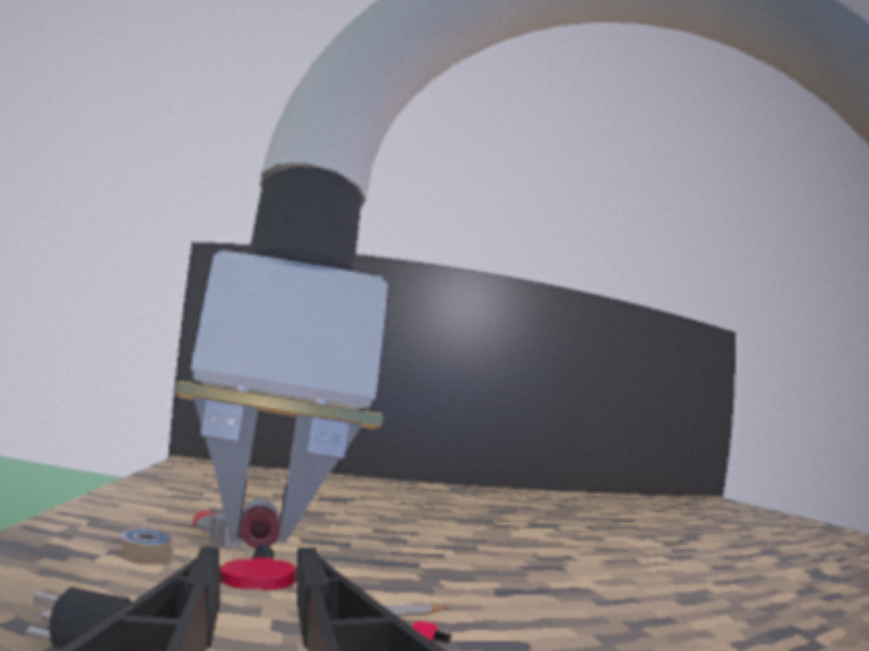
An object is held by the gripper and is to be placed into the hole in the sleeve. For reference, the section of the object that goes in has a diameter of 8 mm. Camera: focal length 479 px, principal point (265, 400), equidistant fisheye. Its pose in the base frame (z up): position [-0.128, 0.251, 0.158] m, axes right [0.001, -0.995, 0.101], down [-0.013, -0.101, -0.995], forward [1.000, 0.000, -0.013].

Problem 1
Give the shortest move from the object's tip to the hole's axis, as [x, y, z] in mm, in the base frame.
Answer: [0.0, 2.1, 0.8]

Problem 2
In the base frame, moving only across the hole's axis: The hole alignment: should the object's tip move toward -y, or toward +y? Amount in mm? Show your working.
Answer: Move to the right ≈ -2.0 mm, along [0.00, -1.00, 0.07]
Move away from the viewer ≈ -0.9 mm, along [0.01, -0.07, -1.00]
y: -2.0 × -1.0 + -0.9 × -0.07 = 2.1 mm
Answer: +y, 2.1 mm

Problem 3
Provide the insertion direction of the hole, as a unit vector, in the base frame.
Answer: [1.00, 0.00, 0.01]

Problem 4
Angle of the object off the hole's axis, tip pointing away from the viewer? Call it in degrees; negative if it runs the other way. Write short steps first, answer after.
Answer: If it were straight, the object would be seen about 20° from end-on
It's seen about 19° from end-on
Its back end leans 20 - 19 = 1° toward the viewer, so its tip points away from the viewer
Answer: 1

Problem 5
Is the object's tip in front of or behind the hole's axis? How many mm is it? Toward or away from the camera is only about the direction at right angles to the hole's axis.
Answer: Behind, 0.9 mm

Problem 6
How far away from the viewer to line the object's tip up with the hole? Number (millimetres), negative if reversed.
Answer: -0.9

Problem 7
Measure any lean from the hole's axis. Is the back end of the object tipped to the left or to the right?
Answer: left

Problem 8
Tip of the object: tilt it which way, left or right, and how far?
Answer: 5° to the left

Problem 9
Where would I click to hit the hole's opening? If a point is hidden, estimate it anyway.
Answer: (259, 530)

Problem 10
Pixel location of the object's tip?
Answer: (264, 554)

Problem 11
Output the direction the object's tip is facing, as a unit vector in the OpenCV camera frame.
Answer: [0.09, 0.00, 1.00]

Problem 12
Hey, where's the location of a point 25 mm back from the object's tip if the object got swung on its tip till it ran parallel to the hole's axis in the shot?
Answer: (263, 579)

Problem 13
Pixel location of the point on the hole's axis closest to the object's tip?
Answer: (258, 551)

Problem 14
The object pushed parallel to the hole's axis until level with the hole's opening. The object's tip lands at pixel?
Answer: (264, 532)
